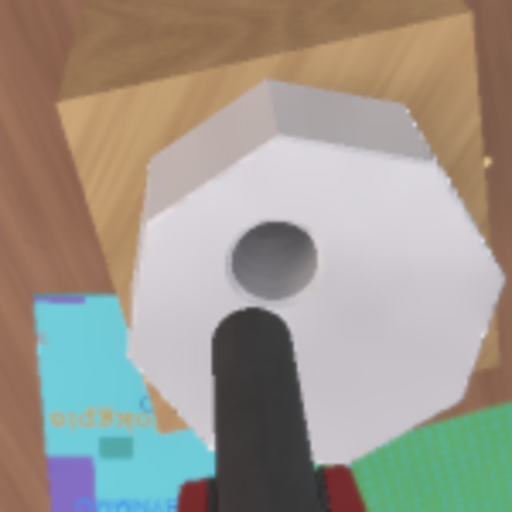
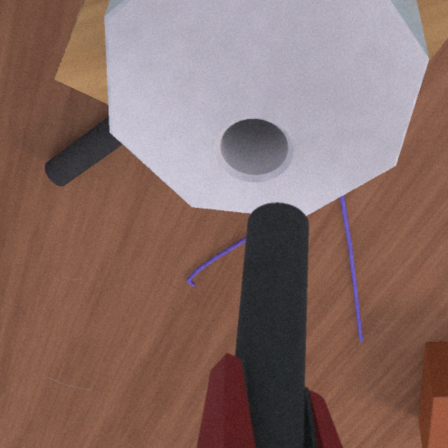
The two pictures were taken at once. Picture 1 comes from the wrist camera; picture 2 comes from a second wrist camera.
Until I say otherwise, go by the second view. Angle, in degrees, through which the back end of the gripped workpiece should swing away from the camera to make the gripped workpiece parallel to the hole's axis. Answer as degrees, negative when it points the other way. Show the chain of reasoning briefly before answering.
If it were straight, the gripped workpiece would be seen about 42° from end-on
It's seen about 45° from end-on
Its back end leans 45 - 42 = 3° further from the camera, so its tip points nearer to the camera
=> -3

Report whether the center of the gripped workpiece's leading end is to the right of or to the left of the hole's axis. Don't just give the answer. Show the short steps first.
Tip at (278, 225), hole at (254, 151)
Gap along the axis ≈ 22.3 mm
Pushed straight in, it lands at (279, 157)
Its miss has a component of 25.5 px to the right
Scale that way ≈ 4.49 px/mm
Offset = 25.5 / 4.49 = 5.7 mm
=> right

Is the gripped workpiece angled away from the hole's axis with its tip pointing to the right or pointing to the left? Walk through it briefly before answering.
Tip at (278, 225)
30 mm back along its center line: (271, 344)
If it were straight, that would be at (276, 338)
The difference has a component of 4.9 px to the left
At about 5.55 px/mm, that's 4.9 / 5.55 = 0.9 mm
Its back end leans asin(0.9 / 30) = 2° that way, so its tip points to the right
=> right

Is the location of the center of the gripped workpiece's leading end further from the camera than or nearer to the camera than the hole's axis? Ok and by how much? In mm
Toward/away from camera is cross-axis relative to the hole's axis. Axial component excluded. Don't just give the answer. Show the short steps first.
The second view: tip at (278, 225), hole at (254, 151)
The first view: tip at (252, 344), hole at (275, 264)
Let g be the gap along the axis, d the offset away from the second view's camera, and s the offset to the right in the second view
s ≈ 5.7 mm
In the second view it looks 14.4 mm out along the axis: 0.6 g + 0.8 d - 0.02 s = 14.4
In the first view it looks 11.5 mm out along the axis: 0.45 g - 0.77 d + 0.44 s = 11.5
Solving: g = 22.3 mm, d = 1.4 mm
=> further, 1.4 mm

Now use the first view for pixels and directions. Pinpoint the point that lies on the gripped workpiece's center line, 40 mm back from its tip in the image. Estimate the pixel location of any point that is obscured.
(267, 492)

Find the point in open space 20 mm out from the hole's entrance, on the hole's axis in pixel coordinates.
(285, 322)

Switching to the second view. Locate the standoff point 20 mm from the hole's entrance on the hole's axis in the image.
(250, 211)

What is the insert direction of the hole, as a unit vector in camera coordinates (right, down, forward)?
[0.02, -0.77, 0.64]

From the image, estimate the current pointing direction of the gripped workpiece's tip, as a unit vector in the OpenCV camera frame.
[0.05, -0.80, 0.60]

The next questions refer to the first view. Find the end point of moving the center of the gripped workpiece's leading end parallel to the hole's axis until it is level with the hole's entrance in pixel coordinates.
(244, 278)

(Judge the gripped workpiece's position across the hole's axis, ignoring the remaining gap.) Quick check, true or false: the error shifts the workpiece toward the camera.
False

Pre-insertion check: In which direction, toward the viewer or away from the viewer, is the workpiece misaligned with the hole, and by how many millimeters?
Away from the viewer, 1.7 mm

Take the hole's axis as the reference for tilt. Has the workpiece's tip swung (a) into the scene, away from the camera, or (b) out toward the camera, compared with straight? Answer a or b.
a

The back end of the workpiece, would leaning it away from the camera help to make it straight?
Yes
